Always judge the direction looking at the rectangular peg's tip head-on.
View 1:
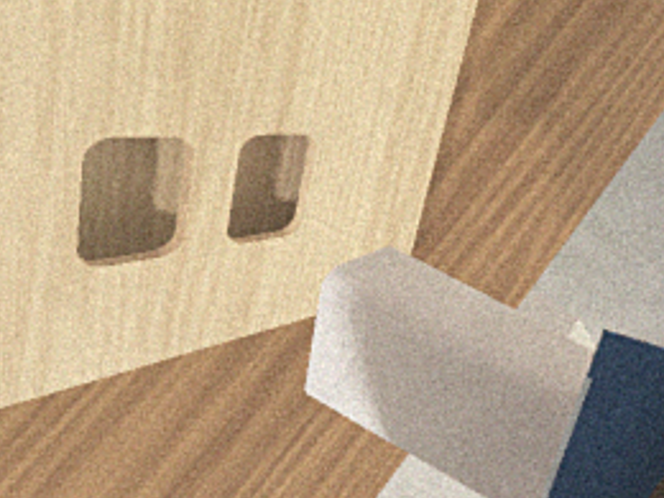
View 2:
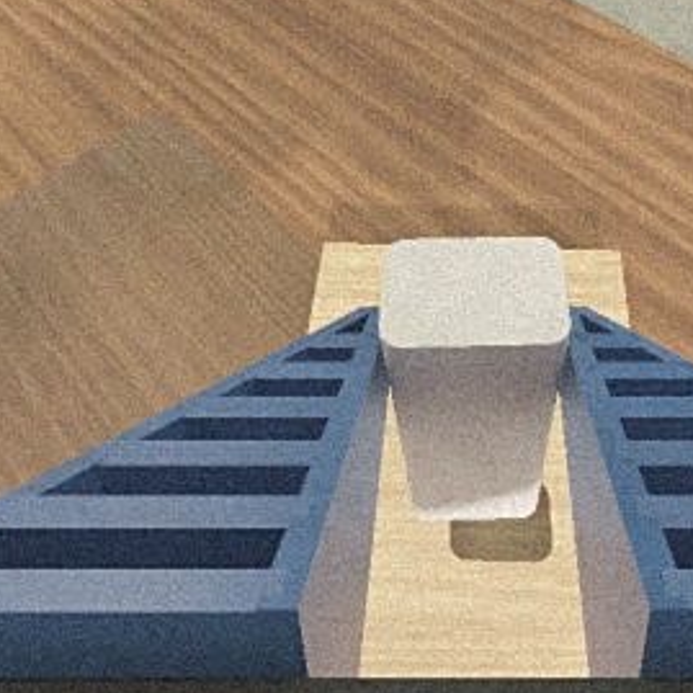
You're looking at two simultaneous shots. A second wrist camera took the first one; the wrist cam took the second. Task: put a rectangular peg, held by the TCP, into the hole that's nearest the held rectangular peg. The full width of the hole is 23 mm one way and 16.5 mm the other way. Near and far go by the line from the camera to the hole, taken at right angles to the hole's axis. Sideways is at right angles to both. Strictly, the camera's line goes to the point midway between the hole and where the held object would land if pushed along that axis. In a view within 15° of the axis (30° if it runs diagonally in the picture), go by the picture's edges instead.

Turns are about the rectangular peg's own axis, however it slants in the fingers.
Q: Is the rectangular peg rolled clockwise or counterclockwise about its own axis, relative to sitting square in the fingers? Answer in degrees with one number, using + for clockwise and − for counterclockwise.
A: 2
